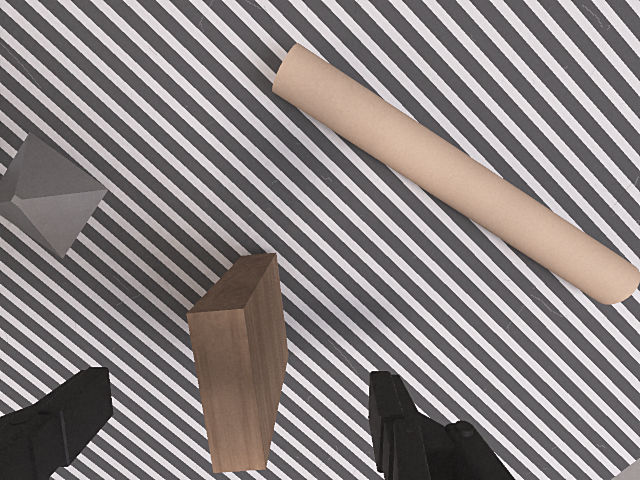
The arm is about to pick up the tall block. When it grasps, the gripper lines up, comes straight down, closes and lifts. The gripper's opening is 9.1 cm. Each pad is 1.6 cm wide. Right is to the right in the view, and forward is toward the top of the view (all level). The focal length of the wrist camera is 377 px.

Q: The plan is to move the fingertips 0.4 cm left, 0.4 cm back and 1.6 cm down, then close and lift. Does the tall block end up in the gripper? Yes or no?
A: Yes

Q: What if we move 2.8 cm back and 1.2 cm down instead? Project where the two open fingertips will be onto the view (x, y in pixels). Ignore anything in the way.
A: (136, 436) and (363, 440)

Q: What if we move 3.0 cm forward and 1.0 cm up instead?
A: (85, 323) and (374, 327)
